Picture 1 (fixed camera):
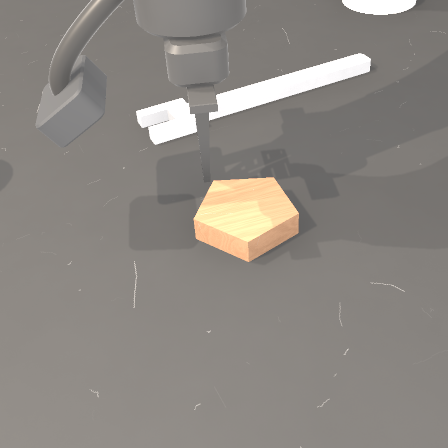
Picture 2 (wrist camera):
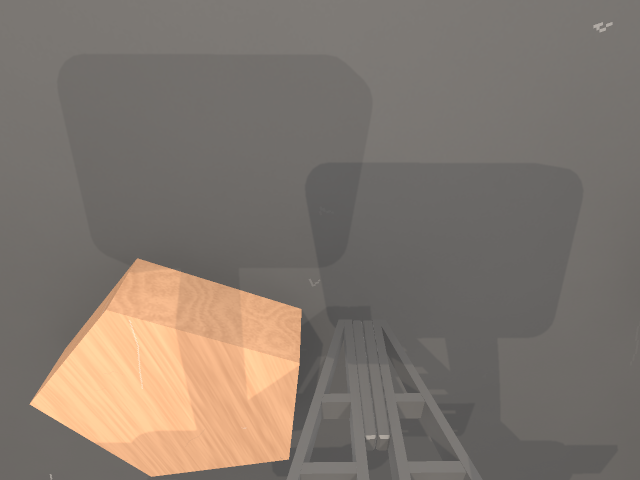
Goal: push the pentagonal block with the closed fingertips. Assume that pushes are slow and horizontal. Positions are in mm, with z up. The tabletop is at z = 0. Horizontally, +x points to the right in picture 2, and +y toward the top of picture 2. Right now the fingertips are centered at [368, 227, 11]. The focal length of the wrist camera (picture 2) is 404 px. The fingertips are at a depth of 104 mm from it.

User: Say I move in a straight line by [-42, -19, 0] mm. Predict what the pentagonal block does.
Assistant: It slides, and turns counterclockwise by about 10° (seen from above).

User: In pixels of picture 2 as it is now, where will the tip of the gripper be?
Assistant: [209, 374]
